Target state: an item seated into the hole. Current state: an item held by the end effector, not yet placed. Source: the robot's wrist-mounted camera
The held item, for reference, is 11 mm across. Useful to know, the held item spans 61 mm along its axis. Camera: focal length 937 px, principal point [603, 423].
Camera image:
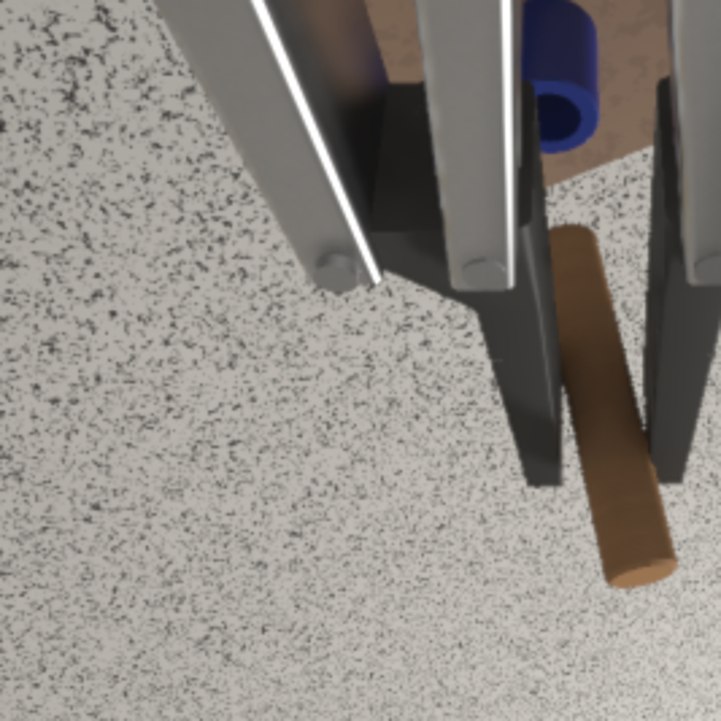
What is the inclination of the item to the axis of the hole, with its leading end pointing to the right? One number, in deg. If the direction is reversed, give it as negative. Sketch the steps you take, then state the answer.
Leading end at [564, 241]
50 mm back along its center line: [626, 508]
If it were straight, that would be at [565, 508]
The difference has a component of 62.0 px to the right
At about 6.73 px/mm, that's 62.0 / 6.73 = 9.2 mm
Its rear end leans asin(9.2 / 50) = 11° that way, so its leading end points to the left
Final answer: -11
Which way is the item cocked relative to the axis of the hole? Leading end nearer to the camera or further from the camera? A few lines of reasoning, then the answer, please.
If it were straight, the item would be seen about 51° from end-on
It's seen about 54° from end-on
Its rear end leans 54 - 51 = 3° further from the camera, so its leading end points nearer to the camera
Final answer: Nearer
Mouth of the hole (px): [549, 118]
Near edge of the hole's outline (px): [549, 93]
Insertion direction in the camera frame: [-0.02, -0.88, 0.48]
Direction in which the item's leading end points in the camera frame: [-0.20, -0.88, 0.43]
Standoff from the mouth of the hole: 27.5 mm
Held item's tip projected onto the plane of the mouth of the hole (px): [564, 124]
